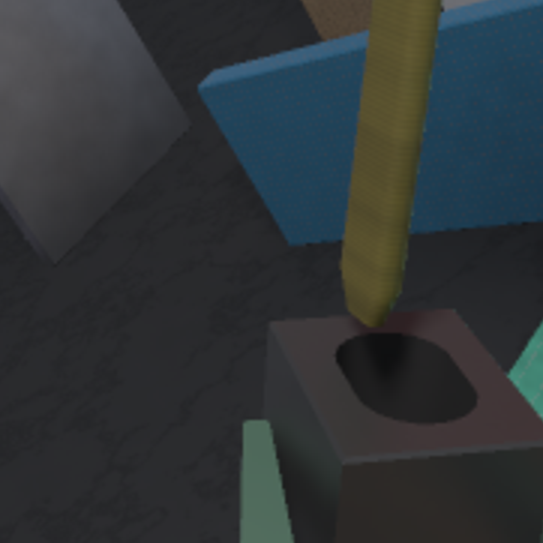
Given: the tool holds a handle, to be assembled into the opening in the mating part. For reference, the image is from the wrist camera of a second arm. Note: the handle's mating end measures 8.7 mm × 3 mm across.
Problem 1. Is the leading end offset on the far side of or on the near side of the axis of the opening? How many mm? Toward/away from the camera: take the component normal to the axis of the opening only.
Far side, 6.3 mm
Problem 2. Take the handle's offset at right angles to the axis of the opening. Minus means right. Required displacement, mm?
-4.2 mm
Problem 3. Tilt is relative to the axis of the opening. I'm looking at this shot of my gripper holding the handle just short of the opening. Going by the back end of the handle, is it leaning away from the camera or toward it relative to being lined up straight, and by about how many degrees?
Away from the camera, 5°
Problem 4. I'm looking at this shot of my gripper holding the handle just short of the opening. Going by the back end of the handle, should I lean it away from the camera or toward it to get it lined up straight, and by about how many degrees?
Toward the camera, 5°
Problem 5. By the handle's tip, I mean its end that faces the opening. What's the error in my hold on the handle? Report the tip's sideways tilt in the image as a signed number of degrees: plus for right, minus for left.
-2°
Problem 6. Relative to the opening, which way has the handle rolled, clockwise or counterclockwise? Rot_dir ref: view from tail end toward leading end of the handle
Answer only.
Counterclockwise
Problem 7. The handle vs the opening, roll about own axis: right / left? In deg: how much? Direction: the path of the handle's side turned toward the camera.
Right, 9 degrees
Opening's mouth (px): [404, 375]
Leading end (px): [365, 316]
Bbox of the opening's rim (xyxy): [334, 332, 477, 423]
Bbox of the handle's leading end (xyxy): [347, 306, 383, 327]
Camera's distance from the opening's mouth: 12.0 cm
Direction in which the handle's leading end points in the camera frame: [-0.06, 0.92, 0.40]
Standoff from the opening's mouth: 2.3 mm
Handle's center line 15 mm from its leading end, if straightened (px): [379, 168]
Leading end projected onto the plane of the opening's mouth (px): [362, 338]
